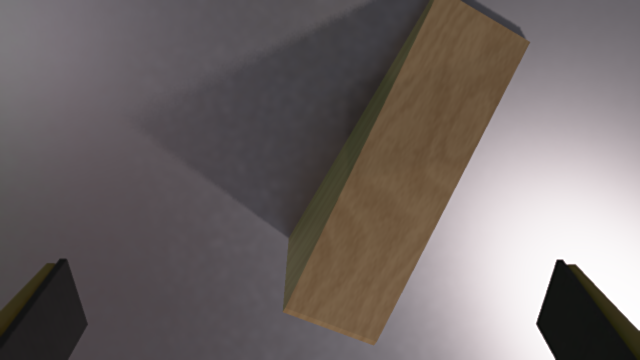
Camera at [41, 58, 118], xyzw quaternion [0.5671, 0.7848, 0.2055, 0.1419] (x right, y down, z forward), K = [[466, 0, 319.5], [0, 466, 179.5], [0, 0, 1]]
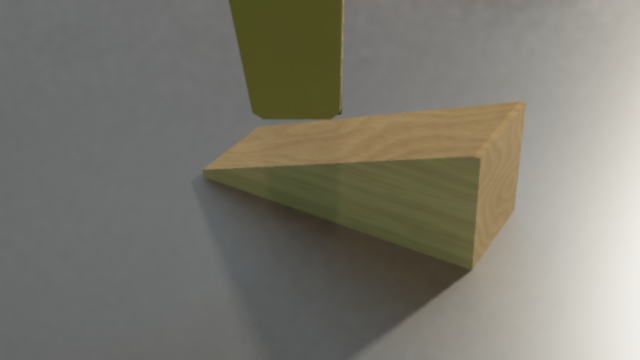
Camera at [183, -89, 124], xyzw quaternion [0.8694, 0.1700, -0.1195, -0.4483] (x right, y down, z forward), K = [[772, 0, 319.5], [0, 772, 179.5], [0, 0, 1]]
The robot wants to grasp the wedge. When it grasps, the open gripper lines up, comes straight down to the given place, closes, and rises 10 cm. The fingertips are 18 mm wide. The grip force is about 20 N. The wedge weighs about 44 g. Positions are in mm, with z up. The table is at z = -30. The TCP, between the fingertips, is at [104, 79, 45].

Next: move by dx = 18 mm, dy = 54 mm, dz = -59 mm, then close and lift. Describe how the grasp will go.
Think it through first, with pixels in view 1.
Open fingertips: [307, 247] and [578, 247]
Their height above the table: 16 mm
Way in: a finger hits the wedge at [303, 312].
Answer: A finger hits the wedge on the way in.

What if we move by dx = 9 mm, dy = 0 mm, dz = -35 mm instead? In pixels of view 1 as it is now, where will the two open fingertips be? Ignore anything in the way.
[131, 229] and [473, 230]

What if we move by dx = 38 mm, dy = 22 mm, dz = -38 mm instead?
[191, 311] and [490, 311]

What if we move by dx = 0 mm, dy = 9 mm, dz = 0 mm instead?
[123, 302] and [581, 302]

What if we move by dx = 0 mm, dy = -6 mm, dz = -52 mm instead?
[134, 166] and [451, 167]

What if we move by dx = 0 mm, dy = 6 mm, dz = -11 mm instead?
[126, 263] and [544, 263]

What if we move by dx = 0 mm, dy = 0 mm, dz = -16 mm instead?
[108, 244] and [515, 245]
